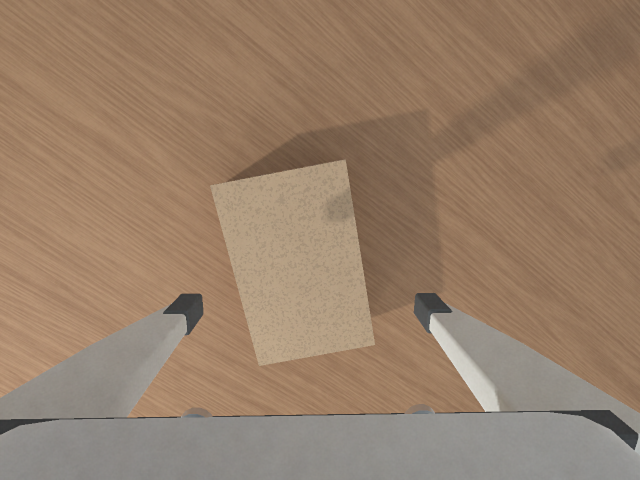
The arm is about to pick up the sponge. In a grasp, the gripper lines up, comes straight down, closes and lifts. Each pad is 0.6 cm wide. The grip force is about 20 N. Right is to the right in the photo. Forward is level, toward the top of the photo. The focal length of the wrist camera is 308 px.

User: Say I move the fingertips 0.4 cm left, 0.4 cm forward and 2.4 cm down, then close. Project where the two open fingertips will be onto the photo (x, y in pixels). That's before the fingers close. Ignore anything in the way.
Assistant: (211, 272) and (389, 272)

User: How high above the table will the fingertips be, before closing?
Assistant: 3.6 cm

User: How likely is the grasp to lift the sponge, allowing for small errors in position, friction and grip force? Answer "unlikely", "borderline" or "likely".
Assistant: unlikely
